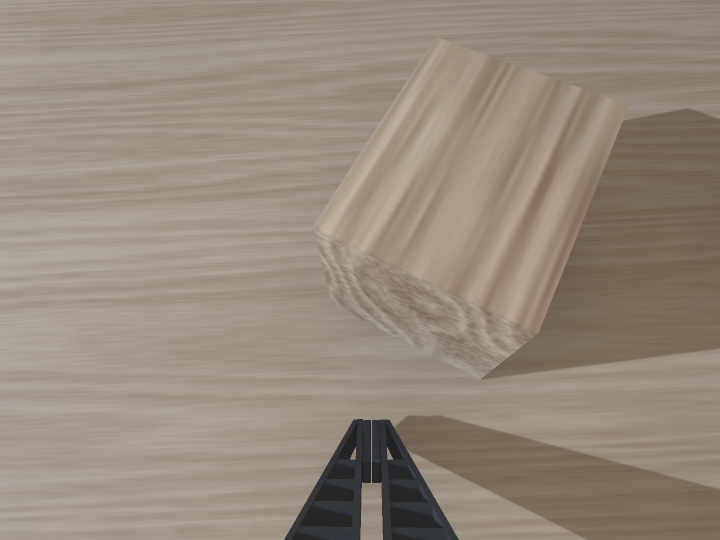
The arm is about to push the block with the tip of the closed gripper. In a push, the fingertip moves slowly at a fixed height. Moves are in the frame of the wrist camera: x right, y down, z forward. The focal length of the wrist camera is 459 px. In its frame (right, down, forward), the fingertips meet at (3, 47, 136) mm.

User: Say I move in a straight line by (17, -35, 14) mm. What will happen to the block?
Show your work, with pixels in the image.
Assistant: The push goes from (371, 429) to (423, 308).
In the image, it goes mostly up.
The center of mass is at (459, 219). Projected to the push's height, it's at (448, 249).
The push's line passes through the center of mass.
Pushing up, through the center of mass, slides it with almost no turn.
Answer: It slides along with almost no turn.

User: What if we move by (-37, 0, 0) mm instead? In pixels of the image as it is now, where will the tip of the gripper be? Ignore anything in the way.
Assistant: (246, 429)

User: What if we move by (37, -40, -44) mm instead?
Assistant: (560, 305)
